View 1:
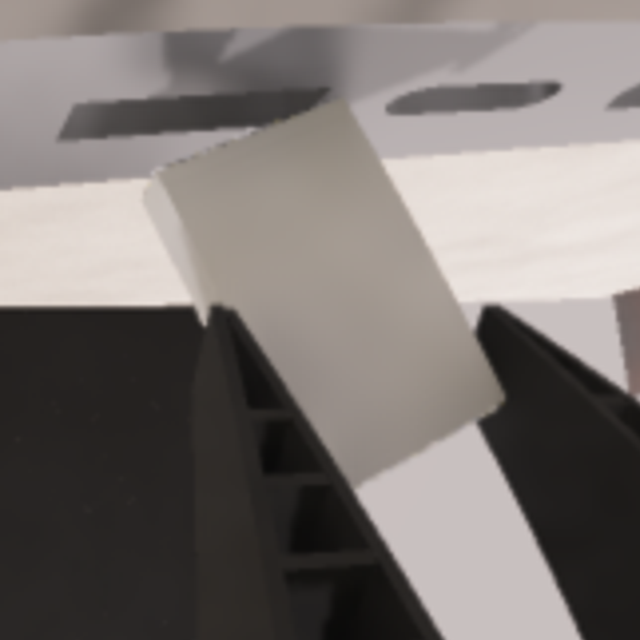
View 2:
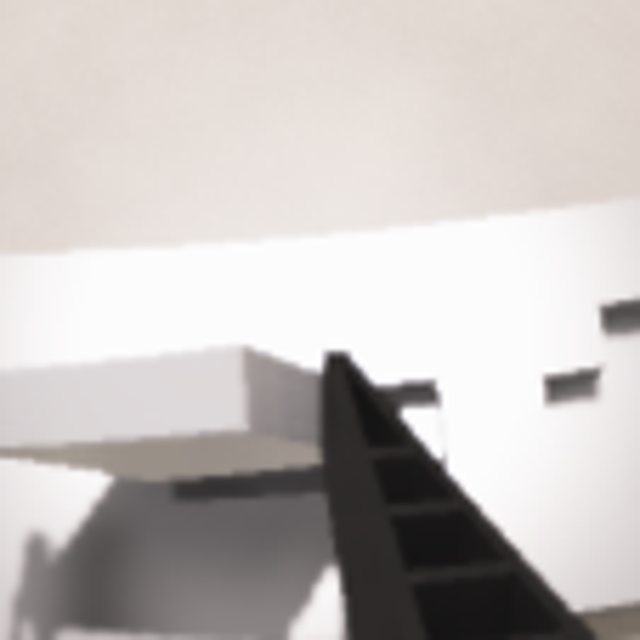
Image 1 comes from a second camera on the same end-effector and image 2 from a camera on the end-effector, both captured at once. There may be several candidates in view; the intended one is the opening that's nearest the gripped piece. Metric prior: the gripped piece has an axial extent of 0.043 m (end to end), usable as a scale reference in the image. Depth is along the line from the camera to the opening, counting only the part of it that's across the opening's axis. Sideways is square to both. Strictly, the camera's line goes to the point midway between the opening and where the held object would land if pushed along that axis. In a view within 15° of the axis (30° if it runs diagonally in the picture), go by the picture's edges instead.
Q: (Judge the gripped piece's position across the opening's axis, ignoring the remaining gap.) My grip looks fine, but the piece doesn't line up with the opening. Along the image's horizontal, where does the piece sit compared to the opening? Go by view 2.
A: To the left of it.
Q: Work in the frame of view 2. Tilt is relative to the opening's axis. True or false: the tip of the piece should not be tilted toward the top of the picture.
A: True
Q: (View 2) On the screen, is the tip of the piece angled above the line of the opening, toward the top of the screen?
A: Yes
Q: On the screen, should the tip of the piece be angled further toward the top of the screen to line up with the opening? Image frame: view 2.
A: No
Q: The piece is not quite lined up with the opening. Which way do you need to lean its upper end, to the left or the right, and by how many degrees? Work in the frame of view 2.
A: To the right, 17°
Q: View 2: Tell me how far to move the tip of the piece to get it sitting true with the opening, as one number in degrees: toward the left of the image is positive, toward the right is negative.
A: 17°
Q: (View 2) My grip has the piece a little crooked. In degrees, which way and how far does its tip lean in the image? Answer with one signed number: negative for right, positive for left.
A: -17°
